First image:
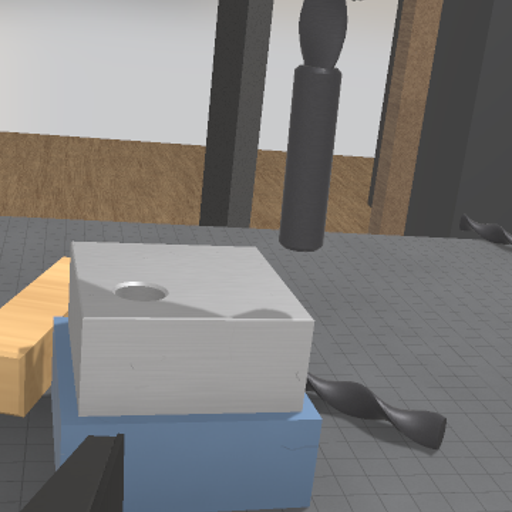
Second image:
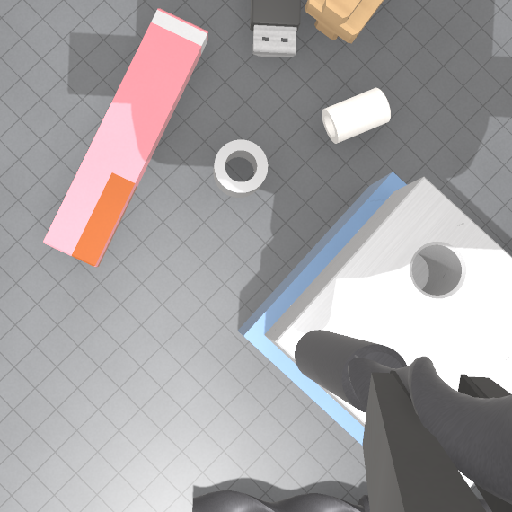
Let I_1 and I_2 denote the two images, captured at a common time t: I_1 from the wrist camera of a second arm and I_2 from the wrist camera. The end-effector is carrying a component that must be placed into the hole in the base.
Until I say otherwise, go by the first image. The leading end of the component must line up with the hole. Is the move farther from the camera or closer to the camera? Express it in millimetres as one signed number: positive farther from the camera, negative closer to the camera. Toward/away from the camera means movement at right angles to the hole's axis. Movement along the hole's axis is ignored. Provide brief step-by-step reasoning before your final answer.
The first image: leading end at (300, 247), hole at (140, 291)
The second image: leading end at (318, 354), hole at (438, 270)
Let g be the gap along the axis, d the offset away from the first image's camera, and s the offset to the right in the first image
s ≈ 39.1 mm
In the first image it looks 13.5 mm out along the axis: 0.94 g + 0.34 d - 0.03 s = 13.5
In the second image it looks 16.3 mm across the axis (down is positive): 0.88 d + 0.48 s = 16.3
Solving: g = 16.6 mm, d = -2.8 mm
Answer: 2.8

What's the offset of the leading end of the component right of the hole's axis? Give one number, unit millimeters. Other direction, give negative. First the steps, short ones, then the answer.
Leading end at (300, 247), hole at (140, 291)
Gap along the axis ≈ 16.7 mm
Pushed straight in, it lands at (292, 309)
Its miss has a component of 153.0 px right
Scale that way ≈ 3.91 px/mm
Offset = 153.0 / 3.91 = 39.1 mm
Answer: 39.1

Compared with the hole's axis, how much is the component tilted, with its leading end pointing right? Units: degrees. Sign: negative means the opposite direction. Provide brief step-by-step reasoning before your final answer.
Leading end at (300, 247)
50 mm back along its center line: (321, 38)
If it were straight, that would be at (327, 39)
The difference has a component of 5.1 px left
At about 4.33 px/mm, that's 5.1 / 4.33 = 1.2 mm
Its back end leans asin(1.2 / 50) = 1° that way, so its leading end points right
Answer: 1

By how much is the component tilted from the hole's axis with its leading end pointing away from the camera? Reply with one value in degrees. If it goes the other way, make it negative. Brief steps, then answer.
If it were straight, the component would be seen about 74° from end-on
It's seen about 75° from end-on
Its back end leans 75 - 74 = 1° farther from the camera, so its leading end points closer to the camera
Answer: -1

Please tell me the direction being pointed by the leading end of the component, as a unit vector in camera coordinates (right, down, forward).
[-0.08, 0.94, 0.32]

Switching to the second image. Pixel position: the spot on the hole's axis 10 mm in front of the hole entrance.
(453, 268)

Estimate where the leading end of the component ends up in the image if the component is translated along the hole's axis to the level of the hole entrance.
(305, 348)

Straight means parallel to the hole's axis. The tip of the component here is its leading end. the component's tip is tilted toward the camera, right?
yes
